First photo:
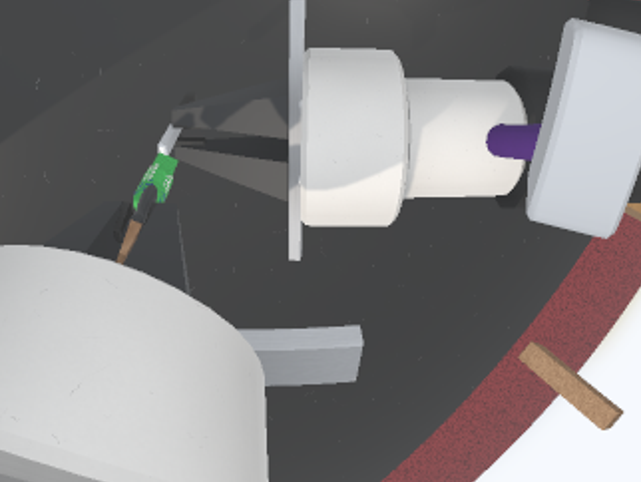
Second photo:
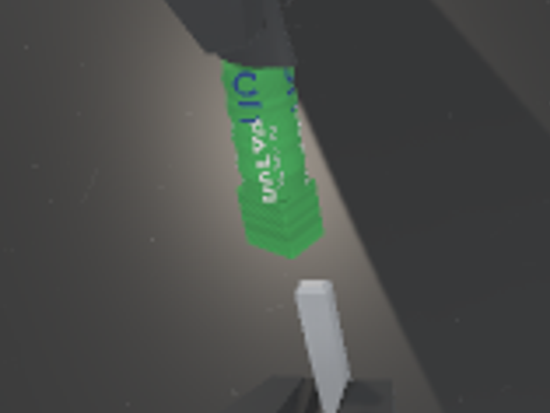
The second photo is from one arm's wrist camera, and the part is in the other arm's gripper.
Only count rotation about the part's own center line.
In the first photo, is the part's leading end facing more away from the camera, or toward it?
Away
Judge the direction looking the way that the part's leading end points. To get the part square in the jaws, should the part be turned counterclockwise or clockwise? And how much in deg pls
25.4° counterclockwise
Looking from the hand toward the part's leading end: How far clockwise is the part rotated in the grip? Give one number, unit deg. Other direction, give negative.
25.4
